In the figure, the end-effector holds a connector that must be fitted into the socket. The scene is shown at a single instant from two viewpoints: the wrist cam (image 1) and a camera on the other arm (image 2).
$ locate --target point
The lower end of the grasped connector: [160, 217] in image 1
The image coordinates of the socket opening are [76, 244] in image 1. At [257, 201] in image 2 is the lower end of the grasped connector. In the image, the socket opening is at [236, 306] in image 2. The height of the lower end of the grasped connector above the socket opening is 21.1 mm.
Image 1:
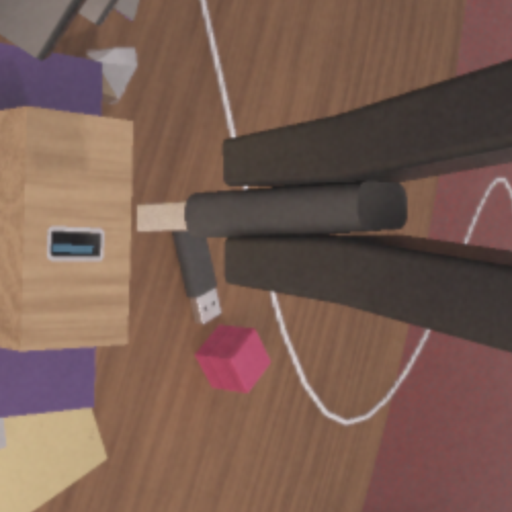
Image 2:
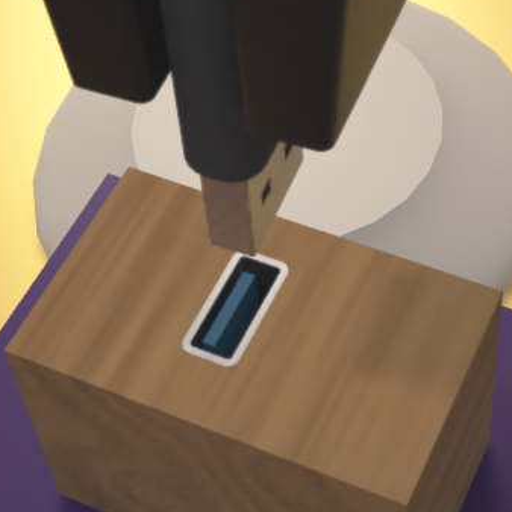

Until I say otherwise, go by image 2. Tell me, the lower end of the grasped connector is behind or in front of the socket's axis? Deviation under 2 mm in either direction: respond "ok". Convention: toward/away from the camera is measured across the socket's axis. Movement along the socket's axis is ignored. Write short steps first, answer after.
Image 2: tip at [257, 201], socket at [236, 306]
Image 1: tip at [160, 217], socket at [76, 244]
Let g be the gap along the axis, d the offset away from image 2's camera, and s the offset to the right in image 2
s ≈ 3.5 mm
In image 2 it looks 9.1 mm out along the axis: 0.57 g + 0.82 d - 0.02 s = 9.1
In image 1 it looks 14.4 mm out along the axis: 0.64 g - 0.65 d - 0.41 s = 14.4
Solving: g = 21.2 mm, d = -3.5 mm
Answer: in front

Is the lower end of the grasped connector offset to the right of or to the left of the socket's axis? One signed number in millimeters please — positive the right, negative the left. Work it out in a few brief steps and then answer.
Tip at [257, 201], socket at [236, 306]
Gap along the axis ≈ 21.1 mm
Pushed straight in, it lands at [273, 330]
Its miss has a component of 33.6 px to the right
Scale that way ≈ 9.74 px/mm
Offset = 33.6 / 9.74 = 3.4 mm
Answer: +3.4

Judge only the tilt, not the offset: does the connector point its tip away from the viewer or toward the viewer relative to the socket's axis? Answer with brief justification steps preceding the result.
Tip at [257, 201]
10 mm back along its center line: [250, 130]
If it were straight, that would be at [248, 128]
The difference has a component of 2.8 px toward the viewer
At about 8.78 px/mm, that's 2.8 / 8.78 = 0.3 mm
Its rear end leans asin(0.3 / 10) = 2° that way, so its tip points away from the viewer
Answer: away

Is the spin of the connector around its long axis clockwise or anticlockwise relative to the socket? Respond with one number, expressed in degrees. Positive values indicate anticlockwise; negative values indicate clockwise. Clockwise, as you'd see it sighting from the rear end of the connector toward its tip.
+3

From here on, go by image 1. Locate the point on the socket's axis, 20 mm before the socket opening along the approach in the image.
[150, 245]

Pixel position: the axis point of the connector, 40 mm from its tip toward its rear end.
[360, 207]

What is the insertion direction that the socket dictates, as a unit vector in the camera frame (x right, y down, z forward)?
[-0.61, 0.01, 0.79]

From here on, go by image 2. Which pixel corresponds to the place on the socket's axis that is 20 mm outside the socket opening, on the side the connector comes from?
[217, 184]

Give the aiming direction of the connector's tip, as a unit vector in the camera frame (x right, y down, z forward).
[0.02, 0.60, 0.80]

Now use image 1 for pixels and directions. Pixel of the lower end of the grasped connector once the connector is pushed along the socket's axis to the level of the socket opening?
[81, 218]
